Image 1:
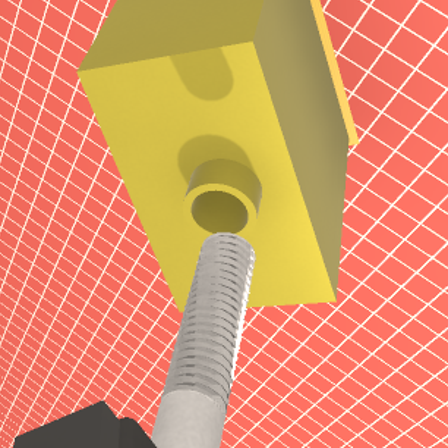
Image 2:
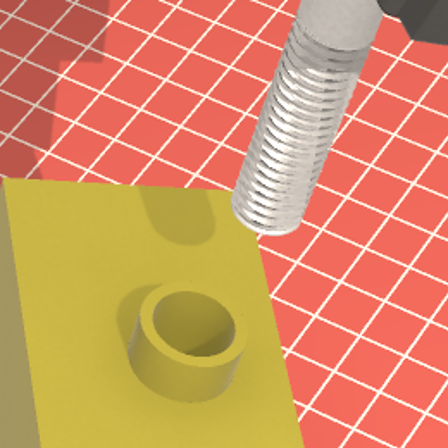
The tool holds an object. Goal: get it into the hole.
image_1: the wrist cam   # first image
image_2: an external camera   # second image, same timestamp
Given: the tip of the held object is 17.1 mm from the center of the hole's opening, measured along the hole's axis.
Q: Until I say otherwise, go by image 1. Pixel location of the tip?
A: (228, 252)

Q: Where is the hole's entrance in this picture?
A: (219, 213)

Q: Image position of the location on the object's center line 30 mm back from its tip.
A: (195, 396)

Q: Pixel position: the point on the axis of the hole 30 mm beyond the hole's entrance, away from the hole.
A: (189, 333)

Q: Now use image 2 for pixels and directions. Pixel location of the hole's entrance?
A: (194, 323)

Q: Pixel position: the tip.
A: (265, 210)

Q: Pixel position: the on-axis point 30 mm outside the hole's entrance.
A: (250, 167)

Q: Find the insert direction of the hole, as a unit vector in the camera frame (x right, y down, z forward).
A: [-0.25, 0.59, 0.77]

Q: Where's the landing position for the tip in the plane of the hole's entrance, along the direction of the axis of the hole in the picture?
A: (233, 295)

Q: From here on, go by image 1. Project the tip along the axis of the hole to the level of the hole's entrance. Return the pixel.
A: (242, 188)

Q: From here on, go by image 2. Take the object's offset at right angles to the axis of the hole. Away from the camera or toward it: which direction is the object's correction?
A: Toward the camera.

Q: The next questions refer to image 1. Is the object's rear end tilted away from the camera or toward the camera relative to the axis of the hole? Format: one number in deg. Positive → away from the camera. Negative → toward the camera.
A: 0

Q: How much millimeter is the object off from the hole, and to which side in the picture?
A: 3.3 mm to the right

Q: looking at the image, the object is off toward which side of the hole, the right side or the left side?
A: the right side
